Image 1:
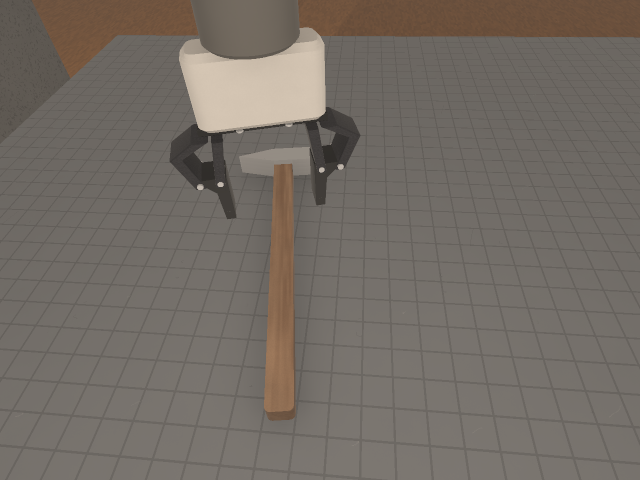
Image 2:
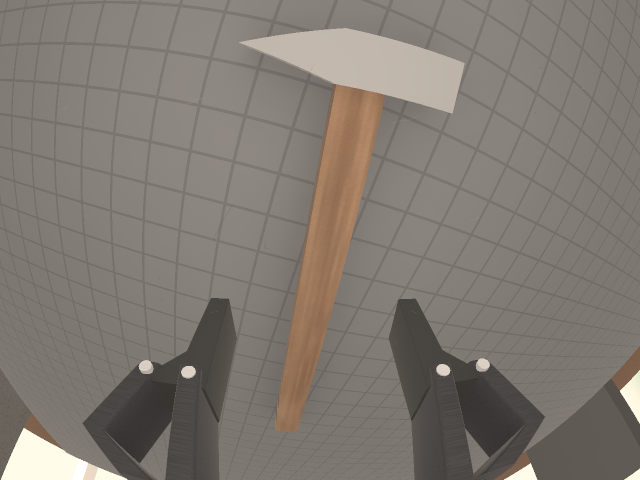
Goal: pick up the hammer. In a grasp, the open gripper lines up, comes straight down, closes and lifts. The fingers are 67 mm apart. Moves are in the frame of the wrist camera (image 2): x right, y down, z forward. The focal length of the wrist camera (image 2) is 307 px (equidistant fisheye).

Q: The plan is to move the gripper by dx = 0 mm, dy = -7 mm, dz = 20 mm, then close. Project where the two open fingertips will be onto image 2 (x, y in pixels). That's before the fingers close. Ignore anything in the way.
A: (243, 296) and (384, 296)

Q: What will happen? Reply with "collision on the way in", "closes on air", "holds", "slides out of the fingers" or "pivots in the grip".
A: closes on air

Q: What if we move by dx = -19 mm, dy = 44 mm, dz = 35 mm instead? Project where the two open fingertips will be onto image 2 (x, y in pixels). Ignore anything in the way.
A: (222, 375) and (340, 378)
